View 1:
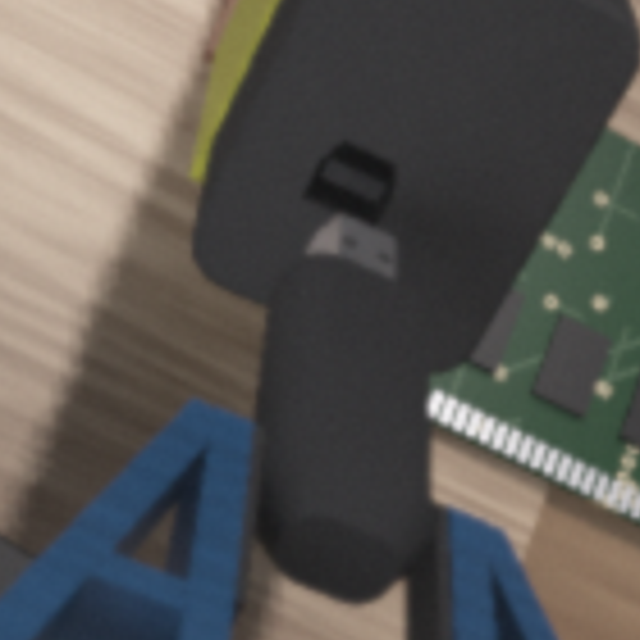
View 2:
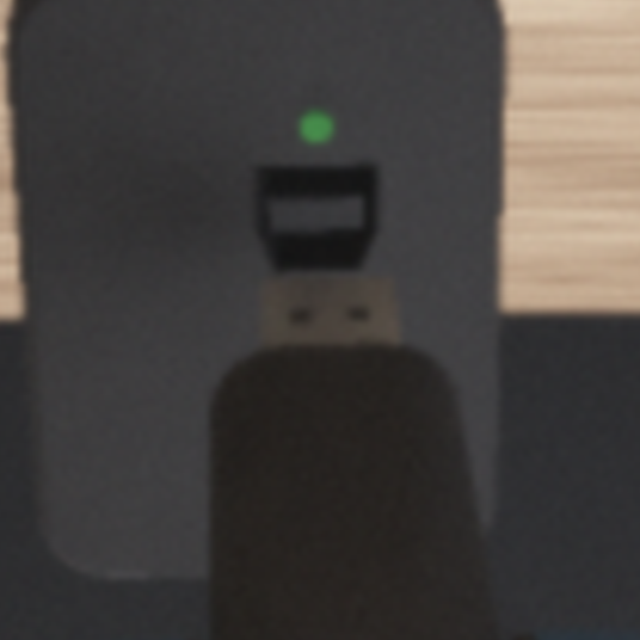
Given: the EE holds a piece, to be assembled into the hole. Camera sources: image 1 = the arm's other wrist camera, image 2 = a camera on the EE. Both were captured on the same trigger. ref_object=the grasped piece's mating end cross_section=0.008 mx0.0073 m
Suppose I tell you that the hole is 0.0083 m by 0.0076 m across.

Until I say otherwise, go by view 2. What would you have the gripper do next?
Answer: It's lined up and straight, so push it straight in.
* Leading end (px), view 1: (351, 256)
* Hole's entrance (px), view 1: (353, 183)
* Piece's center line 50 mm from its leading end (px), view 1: (337, 540)
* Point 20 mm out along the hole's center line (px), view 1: (350, 267)
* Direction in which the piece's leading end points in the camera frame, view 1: [0.00, -0.54, 0.84]
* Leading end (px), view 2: (326, 330)
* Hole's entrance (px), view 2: (317, 219)
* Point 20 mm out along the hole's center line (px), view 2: (328, 348)
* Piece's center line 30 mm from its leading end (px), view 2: (348, 575)
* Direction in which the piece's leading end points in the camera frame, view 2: [0.00, -0.51, 0.86]
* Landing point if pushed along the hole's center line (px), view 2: (316, 218)
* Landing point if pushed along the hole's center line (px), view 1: (354, 184)

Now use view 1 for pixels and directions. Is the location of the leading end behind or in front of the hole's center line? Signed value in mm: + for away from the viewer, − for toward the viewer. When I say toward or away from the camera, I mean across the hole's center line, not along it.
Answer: 0
